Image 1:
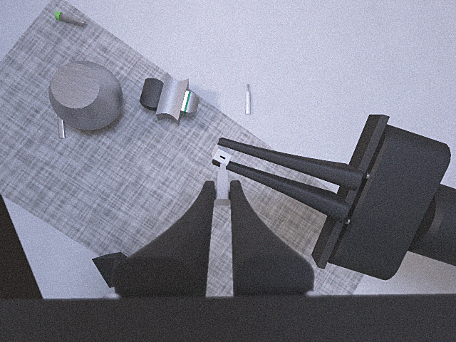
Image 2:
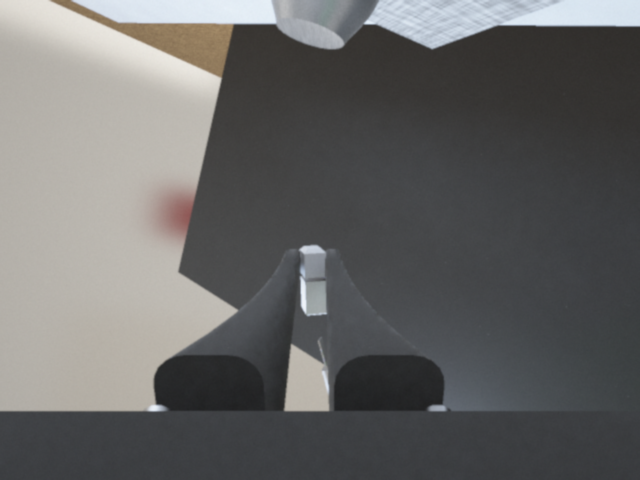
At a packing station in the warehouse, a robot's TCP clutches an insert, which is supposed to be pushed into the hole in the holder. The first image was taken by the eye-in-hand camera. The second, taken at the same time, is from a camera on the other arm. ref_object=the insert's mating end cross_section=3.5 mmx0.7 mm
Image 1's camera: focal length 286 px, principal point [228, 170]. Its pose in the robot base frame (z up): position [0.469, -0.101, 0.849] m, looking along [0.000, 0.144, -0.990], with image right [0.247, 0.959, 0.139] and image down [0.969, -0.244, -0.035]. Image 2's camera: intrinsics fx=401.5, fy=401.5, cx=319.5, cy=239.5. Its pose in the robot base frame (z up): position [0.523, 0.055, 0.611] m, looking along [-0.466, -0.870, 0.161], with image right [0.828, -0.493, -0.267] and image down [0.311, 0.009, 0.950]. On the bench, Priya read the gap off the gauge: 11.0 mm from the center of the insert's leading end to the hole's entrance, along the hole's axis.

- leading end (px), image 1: [223, 163]
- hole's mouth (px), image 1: [222, 157]
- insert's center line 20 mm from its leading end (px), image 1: [222, 179]
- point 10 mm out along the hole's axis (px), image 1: [223, 160]
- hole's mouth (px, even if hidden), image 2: [314, 310]
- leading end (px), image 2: [320, 338]
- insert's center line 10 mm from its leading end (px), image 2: [326, 363]
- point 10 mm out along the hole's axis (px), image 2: [315, 336]
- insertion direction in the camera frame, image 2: [-0.03, -0.99, -0.13]
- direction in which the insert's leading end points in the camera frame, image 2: [-0.25, -0.96, -0.13]
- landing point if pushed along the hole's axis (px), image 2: [319, 310]
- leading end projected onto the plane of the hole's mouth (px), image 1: [221, 160]
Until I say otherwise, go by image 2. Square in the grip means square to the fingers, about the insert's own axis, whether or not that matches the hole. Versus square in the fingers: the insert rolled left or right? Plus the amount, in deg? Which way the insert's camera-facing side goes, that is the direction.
Can't tell exactly from this view: somewhere between 10.0° left and 35.0° right. A closer look or another angle would help.
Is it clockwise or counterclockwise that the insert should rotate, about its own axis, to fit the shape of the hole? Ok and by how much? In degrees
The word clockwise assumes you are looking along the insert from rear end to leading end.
Hard to tell from this view: somewhere between 57.0° clockwise and 12.0° clockwise. I'd look again from closer, or from another side.
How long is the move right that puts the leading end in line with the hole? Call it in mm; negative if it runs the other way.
-1.9
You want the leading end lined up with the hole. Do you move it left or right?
left
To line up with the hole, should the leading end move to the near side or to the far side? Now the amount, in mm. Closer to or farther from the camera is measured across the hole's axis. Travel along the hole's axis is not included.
0.1 mm to the far side
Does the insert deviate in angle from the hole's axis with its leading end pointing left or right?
left
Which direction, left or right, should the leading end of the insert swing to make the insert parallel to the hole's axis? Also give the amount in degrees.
13.0° right
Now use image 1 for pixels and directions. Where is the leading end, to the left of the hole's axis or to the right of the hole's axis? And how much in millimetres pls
0.5 mm left
